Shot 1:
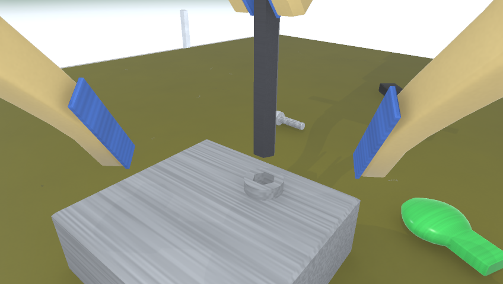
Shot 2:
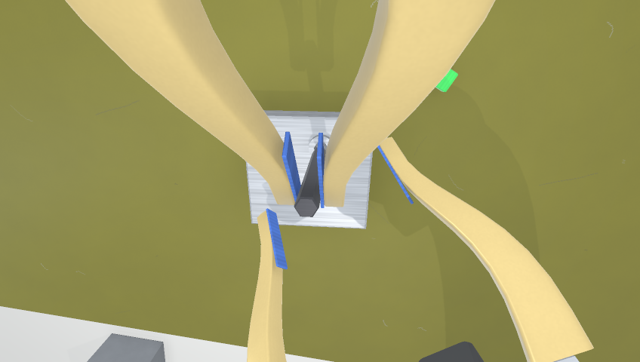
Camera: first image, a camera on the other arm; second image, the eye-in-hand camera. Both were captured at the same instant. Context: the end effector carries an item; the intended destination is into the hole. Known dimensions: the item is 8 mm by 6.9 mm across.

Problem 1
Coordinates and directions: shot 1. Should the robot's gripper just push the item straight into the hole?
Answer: Yes. It's lined up and straight, so push it straight in.
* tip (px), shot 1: (264, 153)
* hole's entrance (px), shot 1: (263, 178)
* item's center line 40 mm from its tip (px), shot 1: (266, 29)
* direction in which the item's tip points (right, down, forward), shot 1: [0.00, 0.89, 0.45]
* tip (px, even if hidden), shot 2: (319, 153)
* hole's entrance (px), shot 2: (321, 148)
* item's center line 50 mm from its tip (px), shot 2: (310, 192)
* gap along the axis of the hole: 10.2 mm
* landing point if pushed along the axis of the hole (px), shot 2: (321, 148)
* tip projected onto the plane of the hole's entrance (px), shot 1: (263, 178)
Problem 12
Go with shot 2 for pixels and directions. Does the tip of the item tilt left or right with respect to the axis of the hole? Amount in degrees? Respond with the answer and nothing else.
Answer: 0.0°
